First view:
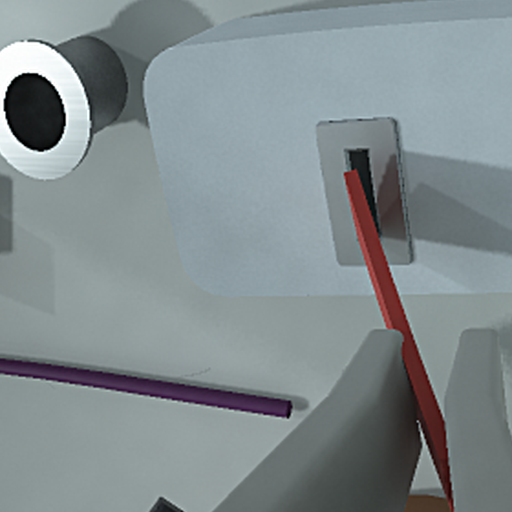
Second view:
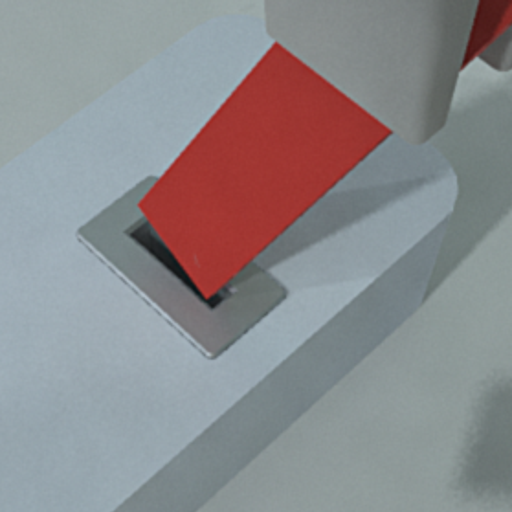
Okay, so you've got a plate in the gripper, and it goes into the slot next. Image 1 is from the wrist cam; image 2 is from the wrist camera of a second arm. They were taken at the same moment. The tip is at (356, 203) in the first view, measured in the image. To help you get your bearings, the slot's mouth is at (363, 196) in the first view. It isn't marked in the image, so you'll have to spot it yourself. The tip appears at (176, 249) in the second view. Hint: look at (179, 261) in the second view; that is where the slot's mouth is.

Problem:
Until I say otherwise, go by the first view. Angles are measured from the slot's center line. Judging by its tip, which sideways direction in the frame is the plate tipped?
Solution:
Left
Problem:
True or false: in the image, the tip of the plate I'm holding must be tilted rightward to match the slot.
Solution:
True
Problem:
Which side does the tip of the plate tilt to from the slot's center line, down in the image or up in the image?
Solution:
up
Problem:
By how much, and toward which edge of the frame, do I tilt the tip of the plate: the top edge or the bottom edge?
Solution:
20.1° toward the bottom edge
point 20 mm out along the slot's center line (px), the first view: (333, 240)
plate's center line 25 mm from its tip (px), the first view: (387, 297)
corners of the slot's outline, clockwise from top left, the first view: (347, 152), (367, 151), (379, 239), (360, 239)
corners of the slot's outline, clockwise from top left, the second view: (128, 231), (148, 216), (232, 290), (212, 307)
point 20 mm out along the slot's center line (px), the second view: (172, 176)
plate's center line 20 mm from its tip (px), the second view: (250, 173)
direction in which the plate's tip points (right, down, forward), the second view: [-0.54, 0.36, 0.76]
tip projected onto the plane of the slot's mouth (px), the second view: (178, 263)
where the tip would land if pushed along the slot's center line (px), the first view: (361, 196)
